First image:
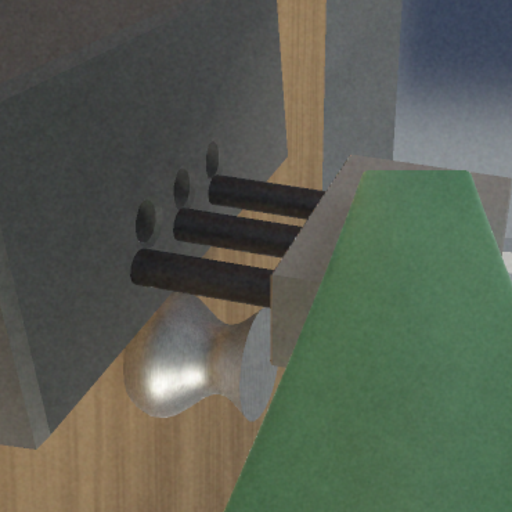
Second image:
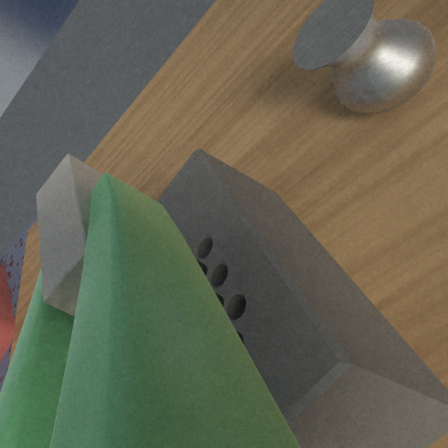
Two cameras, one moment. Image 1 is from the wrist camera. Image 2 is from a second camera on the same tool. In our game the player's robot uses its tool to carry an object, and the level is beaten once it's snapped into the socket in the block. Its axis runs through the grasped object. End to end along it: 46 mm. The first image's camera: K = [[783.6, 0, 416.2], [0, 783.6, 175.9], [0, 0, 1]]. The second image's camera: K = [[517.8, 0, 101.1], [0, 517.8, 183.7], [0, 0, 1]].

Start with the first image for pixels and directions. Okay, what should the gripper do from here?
Swing the object's tail end 4.4 degrees toward the top of the picture and 2.3 degrees nearer to the camera, pivoting on its tip. Shift the object 5.5 mm toward the top of the picture and 12.3 mm further from the camera. Then push it straight in.

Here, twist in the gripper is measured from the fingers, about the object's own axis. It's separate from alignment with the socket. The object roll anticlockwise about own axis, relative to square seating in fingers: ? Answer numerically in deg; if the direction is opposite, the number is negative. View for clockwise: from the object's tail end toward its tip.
0.0
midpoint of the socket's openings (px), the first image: (185, 188)
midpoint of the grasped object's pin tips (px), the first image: (180, 224)
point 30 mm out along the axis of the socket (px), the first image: (368, 201)
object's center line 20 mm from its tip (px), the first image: (315, 246)
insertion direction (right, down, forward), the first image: [-0.99, -0.07, 0.16]
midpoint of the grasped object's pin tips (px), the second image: (216, 304)
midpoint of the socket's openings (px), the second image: (217, 274)
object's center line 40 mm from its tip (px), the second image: (79, 229)
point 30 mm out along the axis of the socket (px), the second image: (123, 230)
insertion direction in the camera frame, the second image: [0.83, 0.41, 0.37]
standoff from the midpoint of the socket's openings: 5.6 mm
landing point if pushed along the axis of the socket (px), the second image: (234, 312)
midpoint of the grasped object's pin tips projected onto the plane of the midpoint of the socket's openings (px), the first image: (143, 221)

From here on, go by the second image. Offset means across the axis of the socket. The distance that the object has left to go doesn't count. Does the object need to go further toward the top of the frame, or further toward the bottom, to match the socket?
Further toward the top

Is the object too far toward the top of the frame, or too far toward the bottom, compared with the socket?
Too far toward the bottom
